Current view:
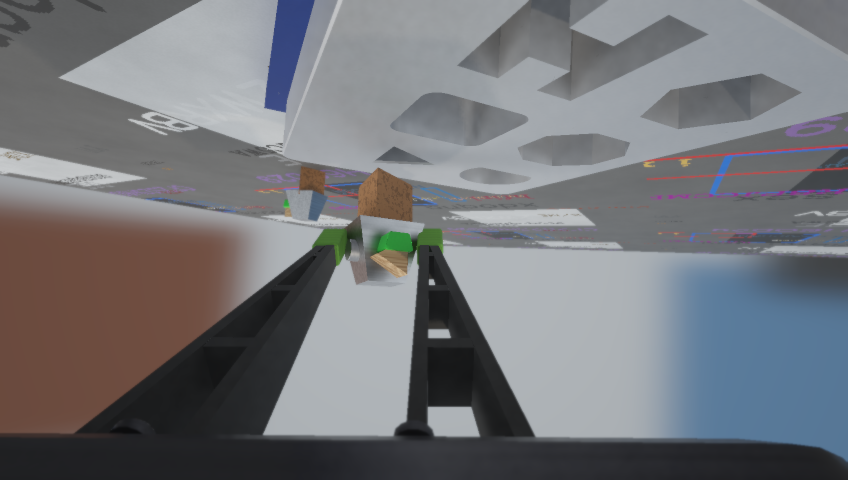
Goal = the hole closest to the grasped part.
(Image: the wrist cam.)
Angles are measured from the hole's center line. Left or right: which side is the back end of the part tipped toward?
Right

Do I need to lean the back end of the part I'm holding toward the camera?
No.

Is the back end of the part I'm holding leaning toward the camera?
Yes.

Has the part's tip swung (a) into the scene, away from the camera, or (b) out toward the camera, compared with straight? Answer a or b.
a

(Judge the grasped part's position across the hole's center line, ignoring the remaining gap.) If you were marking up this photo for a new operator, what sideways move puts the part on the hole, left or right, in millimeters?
Right, 6 mm
